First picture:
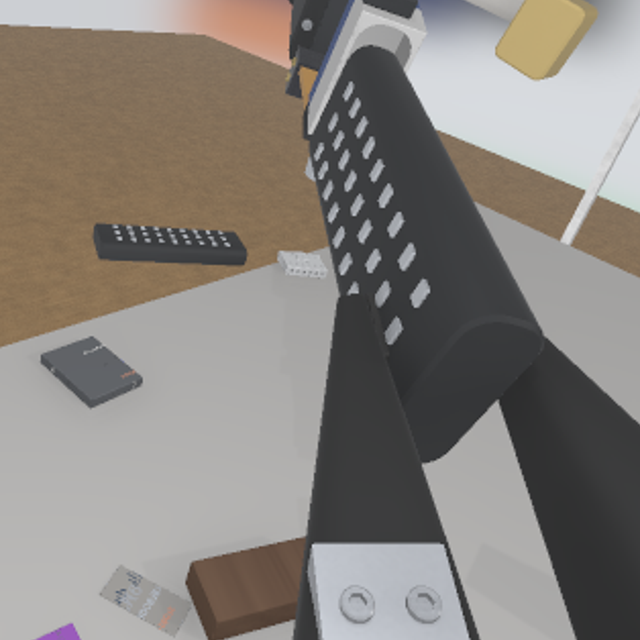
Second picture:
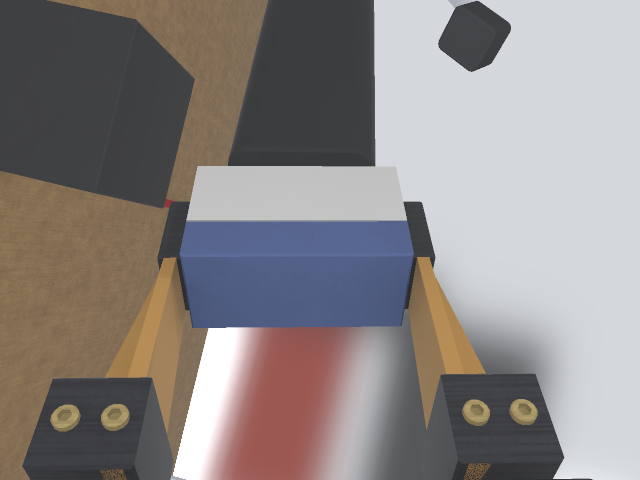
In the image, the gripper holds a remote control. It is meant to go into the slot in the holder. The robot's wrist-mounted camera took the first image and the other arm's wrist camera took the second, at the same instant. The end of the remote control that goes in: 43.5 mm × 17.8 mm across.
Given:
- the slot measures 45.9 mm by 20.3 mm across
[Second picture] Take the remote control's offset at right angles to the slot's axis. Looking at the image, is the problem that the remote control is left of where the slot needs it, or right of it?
It's right of it.
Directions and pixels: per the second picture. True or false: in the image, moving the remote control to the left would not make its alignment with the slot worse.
True
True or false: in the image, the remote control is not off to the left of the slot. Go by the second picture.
True
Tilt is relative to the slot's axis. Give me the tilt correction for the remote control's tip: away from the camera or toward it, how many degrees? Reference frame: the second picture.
Toward the camera, 5°
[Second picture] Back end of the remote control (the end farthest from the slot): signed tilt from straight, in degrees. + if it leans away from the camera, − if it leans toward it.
-5°
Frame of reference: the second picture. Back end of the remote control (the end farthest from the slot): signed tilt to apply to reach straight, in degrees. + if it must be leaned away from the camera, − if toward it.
5°
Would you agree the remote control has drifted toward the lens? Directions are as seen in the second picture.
No
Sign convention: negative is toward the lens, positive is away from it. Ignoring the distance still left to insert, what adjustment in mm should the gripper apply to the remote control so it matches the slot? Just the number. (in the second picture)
-6.1
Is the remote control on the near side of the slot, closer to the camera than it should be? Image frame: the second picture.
No
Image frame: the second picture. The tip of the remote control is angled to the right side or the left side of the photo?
It is angled to the left side.
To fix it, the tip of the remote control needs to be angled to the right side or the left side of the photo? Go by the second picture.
It needs to be angled to the right side.
